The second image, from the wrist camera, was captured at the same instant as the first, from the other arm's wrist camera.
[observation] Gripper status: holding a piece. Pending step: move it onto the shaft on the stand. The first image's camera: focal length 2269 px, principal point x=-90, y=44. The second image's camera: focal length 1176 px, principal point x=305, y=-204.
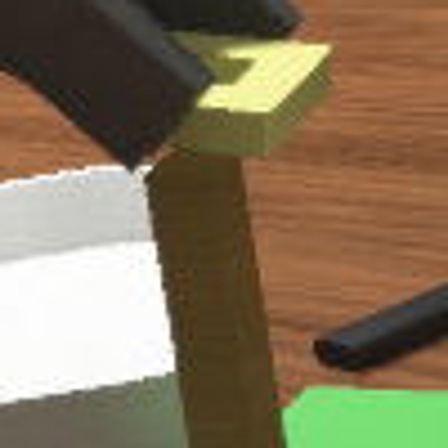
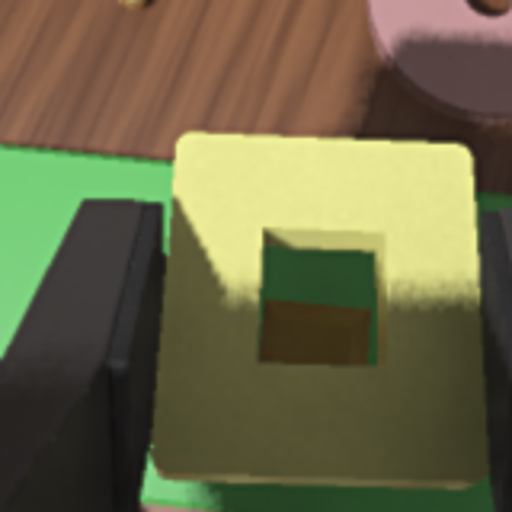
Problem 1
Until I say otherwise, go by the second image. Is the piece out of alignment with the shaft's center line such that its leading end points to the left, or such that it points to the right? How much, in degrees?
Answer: 4.7 deg left
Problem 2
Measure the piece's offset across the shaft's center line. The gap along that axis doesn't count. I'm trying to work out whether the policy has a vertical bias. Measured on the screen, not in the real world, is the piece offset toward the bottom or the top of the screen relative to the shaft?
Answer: Top
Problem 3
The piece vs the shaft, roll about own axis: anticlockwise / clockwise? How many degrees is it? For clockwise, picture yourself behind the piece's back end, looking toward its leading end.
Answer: 4.1 deg anticlockwise
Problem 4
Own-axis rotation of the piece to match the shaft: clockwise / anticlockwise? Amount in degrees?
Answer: 4.1 deg clockwise
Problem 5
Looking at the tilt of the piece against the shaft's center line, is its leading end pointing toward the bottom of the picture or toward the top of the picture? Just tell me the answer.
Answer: down
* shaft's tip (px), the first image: x=189, y=153
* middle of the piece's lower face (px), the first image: x=210, y=113
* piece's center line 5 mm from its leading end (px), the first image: x=209, y=79
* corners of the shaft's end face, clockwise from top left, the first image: x=157, y=160, x=178, y=146, x=222, y=145, x=201, y=160
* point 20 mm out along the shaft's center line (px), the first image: x=167, y=15
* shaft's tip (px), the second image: x=312, y=363
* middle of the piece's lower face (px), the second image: x=317, y=311
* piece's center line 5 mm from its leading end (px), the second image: x=321, y=299
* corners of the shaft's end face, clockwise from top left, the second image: x=279, y=319, x=352, y=326, x=346, y=409, x=271, y=401
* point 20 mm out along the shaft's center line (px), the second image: x=311, y=366
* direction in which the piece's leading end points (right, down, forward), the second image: [-0.07, 0.57, 0.82]
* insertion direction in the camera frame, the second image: [0.01, 0.43, 0.90]
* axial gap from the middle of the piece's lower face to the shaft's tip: 5.7 mm
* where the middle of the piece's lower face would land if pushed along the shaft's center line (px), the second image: x=317, y=313
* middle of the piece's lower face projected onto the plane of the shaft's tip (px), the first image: x=217, y=152
